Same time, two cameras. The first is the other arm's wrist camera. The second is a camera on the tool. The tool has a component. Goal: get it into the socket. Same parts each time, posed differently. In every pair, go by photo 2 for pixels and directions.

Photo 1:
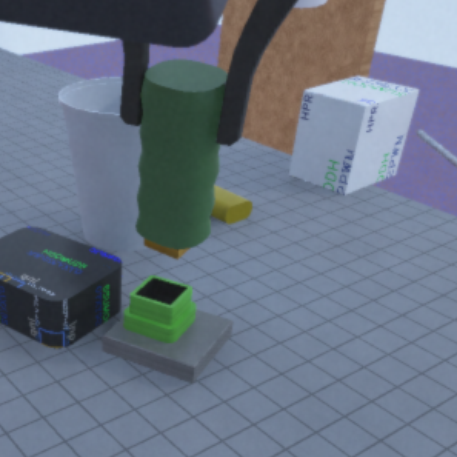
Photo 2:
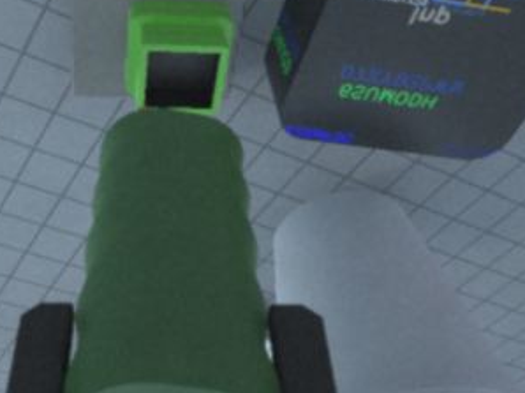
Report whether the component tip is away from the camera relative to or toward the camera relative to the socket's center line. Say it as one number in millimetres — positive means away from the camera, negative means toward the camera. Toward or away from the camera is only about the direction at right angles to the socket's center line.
-2.6
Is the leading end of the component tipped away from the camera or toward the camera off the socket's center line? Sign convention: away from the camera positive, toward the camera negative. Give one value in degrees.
8
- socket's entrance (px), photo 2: x=181, y=81

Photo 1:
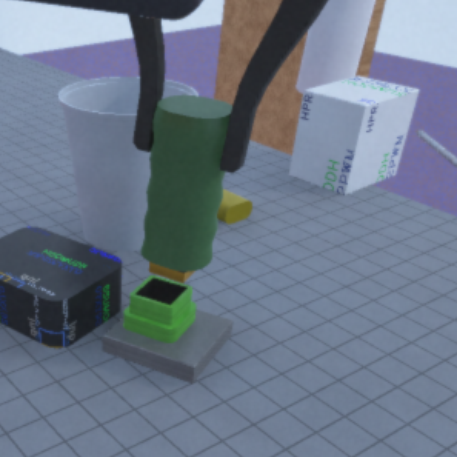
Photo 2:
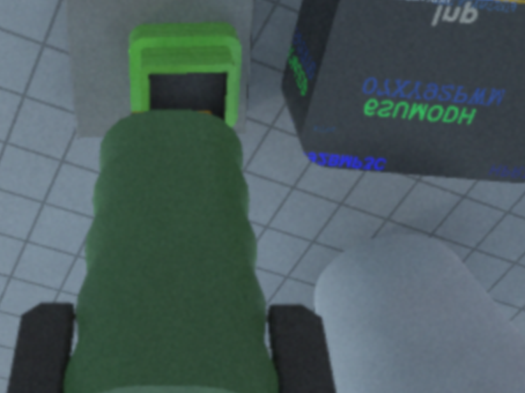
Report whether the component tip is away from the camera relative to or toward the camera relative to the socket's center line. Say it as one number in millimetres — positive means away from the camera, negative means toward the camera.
1.6
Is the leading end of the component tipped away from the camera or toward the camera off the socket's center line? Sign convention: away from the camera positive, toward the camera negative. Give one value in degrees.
0
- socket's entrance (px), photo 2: x=187, y=106
